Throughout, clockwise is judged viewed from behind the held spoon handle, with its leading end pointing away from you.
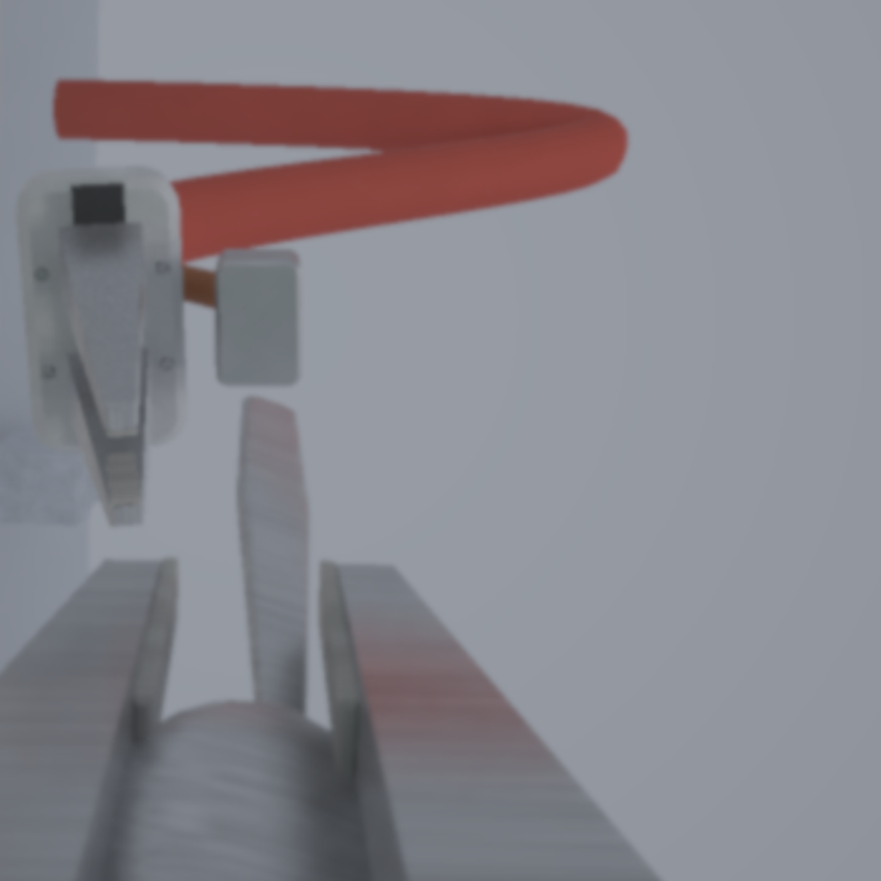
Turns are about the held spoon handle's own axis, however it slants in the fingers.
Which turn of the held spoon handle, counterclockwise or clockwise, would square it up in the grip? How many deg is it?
counterclockwise, 19°
